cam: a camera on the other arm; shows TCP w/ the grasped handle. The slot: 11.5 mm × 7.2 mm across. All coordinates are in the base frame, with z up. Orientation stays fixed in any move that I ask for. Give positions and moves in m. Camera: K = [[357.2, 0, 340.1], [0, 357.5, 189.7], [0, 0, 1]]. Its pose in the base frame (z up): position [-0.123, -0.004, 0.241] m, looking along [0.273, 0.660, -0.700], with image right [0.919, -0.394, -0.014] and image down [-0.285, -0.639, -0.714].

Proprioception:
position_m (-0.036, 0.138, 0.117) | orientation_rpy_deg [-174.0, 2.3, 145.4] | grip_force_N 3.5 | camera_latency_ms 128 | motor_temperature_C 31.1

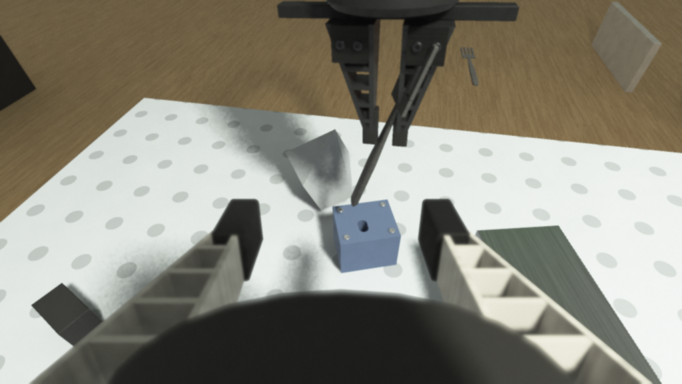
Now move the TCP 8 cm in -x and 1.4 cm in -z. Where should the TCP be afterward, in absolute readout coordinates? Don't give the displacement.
(-0.116, 0.138, 0.103)

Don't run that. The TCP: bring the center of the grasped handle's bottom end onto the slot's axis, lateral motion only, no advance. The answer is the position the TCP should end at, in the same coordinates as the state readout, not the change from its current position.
(-0.029, 0.136, 0.117)
